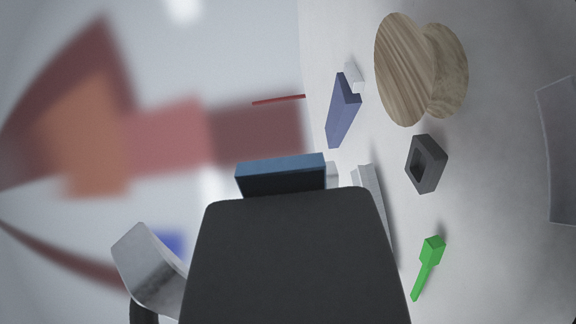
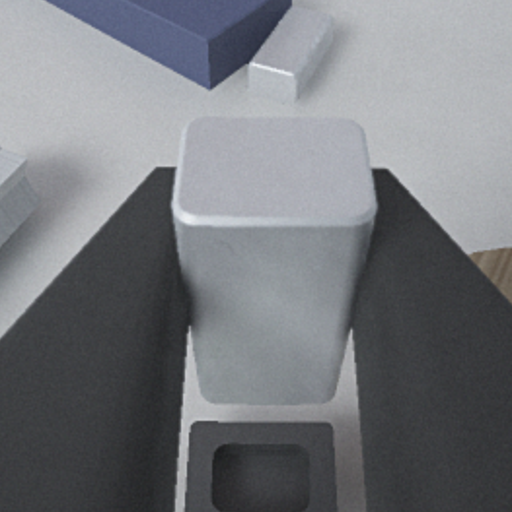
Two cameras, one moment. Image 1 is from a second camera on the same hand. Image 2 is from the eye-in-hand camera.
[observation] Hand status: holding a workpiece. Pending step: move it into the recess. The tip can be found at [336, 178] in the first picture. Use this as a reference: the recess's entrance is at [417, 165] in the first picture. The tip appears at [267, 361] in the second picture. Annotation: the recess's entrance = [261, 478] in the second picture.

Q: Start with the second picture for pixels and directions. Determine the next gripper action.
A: It's lined up and straight, so push it straight in.
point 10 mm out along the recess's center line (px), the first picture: [404, 167]
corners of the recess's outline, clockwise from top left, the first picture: [415, 145], [427, 160], [419, 185], [408, 169]
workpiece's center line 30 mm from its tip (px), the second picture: [272, 216]
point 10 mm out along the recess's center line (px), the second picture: [261, 462]
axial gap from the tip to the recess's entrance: 52 mm
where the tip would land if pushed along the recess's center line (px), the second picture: [263, 477]
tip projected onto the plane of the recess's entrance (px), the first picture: [417, 164]
